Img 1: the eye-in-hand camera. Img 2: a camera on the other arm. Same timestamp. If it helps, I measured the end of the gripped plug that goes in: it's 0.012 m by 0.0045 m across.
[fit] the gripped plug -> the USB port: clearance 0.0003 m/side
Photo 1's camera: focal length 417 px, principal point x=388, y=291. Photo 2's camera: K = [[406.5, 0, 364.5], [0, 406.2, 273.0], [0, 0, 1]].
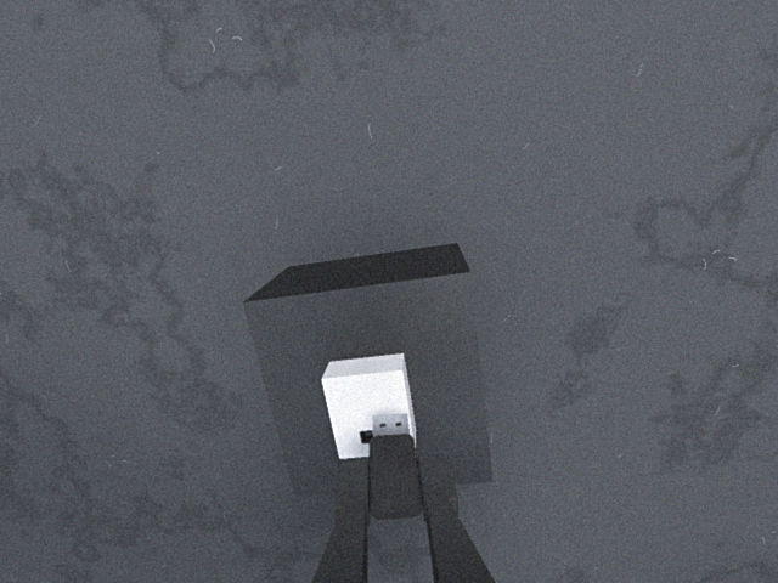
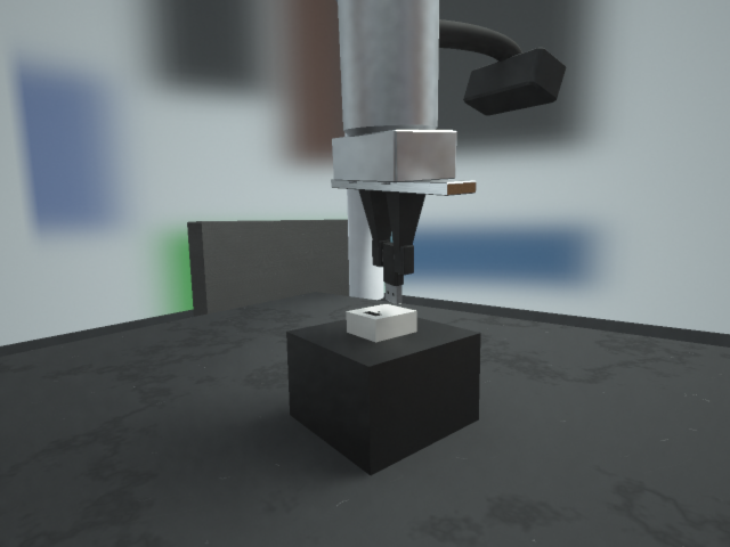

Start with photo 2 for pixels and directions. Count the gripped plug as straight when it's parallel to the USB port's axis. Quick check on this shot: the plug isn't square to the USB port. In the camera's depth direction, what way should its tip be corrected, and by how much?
Toward the camera, 8°

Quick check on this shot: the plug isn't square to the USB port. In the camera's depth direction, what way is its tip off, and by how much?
Away from the camera, 8°

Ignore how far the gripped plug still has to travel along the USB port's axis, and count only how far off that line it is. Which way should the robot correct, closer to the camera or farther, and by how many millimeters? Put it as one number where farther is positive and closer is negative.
-2.1 mm

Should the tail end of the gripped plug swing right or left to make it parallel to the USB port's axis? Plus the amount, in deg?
right, 1°

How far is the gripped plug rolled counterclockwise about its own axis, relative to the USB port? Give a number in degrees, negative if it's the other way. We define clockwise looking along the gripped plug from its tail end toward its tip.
-6
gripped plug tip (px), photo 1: x=390, y=419
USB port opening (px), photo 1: x=377, y=436
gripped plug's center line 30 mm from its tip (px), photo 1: x=394, y=488
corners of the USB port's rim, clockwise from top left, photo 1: x=359, y=431, x=393, y=428, x=395, y=440, x=362, y=443
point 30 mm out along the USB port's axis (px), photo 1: x=368, y=497
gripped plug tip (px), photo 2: x=393, y=301
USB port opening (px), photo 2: x=372, y=313
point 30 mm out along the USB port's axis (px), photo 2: x=371, y=266
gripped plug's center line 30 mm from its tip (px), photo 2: x=393, y=254
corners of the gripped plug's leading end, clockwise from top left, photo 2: x=385, y=299, x=391, y=298, x=402, y=303, x=396, y=304
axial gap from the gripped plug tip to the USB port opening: 7.3 mm
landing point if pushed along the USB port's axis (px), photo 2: x=393, y=312
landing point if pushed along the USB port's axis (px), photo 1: x=391, y=407
